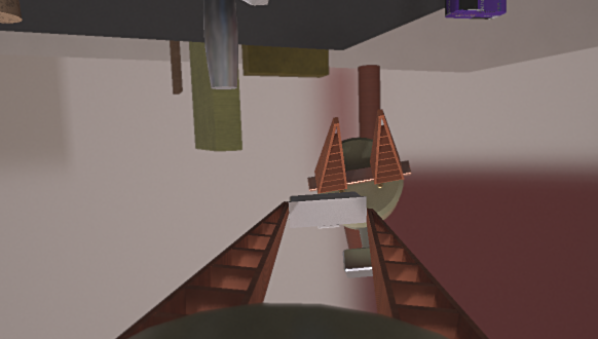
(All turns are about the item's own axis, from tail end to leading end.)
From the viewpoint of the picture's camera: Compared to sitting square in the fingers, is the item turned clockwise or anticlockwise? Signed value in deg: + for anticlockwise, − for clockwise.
7.6
